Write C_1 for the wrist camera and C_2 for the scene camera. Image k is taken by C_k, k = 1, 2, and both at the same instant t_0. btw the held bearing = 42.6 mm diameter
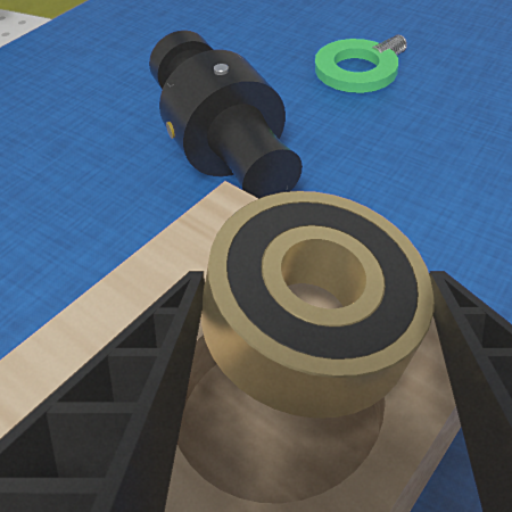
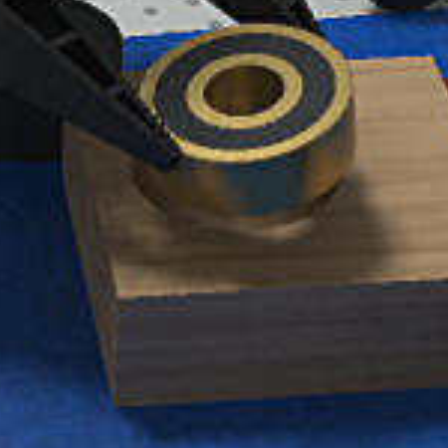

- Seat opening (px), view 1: (277, 392)
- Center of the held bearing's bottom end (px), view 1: (308, 316)
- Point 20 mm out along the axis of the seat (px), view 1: (274, 334)
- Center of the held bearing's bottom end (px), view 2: (250, 145)
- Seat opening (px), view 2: (234, 170)
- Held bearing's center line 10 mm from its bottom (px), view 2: (246, 106)
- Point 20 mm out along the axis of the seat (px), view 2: (240, 87)
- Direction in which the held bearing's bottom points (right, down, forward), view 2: [0.15, 0.69, 0.71]
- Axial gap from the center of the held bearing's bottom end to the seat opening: 13.3 mm
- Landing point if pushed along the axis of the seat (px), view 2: (246, 200)
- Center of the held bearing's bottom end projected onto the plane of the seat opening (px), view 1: (307, 353)
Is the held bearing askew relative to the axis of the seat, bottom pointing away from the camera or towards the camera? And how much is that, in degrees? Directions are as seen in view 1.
2 degrees away
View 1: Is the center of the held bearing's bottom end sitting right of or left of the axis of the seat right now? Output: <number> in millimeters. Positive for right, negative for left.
6.4
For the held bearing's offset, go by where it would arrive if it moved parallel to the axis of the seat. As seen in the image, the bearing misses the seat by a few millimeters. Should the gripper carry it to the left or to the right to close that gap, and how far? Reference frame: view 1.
To the left, 6.4 mm
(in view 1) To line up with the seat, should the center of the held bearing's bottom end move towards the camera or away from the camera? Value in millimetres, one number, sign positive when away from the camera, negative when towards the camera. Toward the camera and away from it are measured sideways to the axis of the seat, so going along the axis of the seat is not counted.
-8.9
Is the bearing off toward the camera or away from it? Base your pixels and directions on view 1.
away
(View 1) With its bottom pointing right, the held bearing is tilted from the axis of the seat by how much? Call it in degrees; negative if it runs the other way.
-12
